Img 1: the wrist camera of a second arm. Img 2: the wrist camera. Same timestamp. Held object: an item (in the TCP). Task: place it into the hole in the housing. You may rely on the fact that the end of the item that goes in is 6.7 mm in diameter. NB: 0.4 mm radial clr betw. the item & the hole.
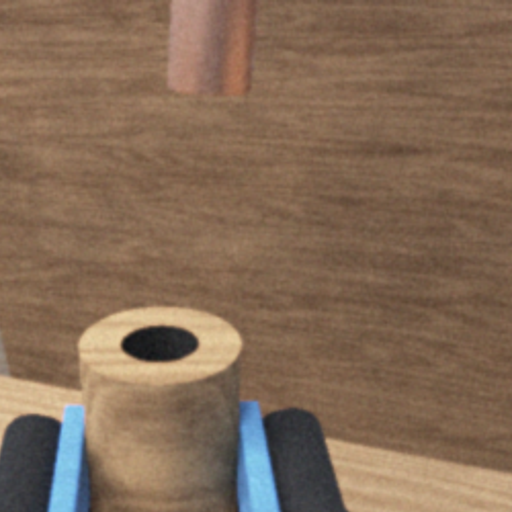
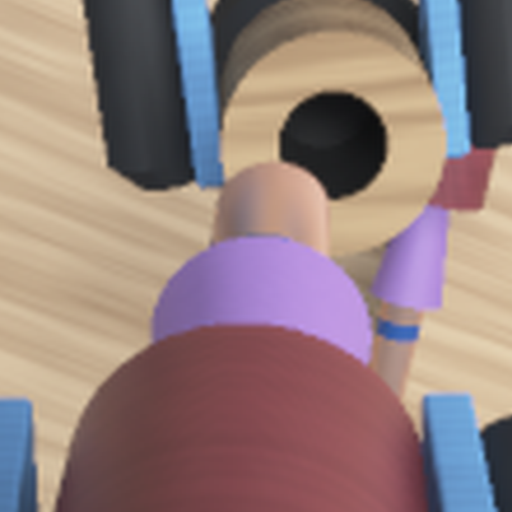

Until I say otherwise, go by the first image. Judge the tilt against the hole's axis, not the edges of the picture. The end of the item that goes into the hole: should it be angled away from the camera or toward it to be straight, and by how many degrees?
Away from the camera, 8°
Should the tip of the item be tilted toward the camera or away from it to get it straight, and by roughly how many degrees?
Away from the camera, 8°
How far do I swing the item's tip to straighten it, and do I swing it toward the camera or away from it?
8°, away from the camera
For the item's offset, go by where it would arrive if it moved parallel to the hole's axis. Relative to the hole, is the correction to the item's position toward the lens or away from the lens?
Away from the lens
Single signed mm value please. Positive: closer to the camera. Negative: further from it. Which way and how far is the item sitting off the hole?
1
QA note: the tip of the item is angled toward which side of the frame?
Left
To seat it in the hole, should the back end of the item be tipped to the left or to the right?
left
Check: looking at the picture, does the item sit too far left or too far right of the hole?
Too far right
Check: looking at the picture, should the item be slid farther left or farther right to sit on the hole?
Farther left
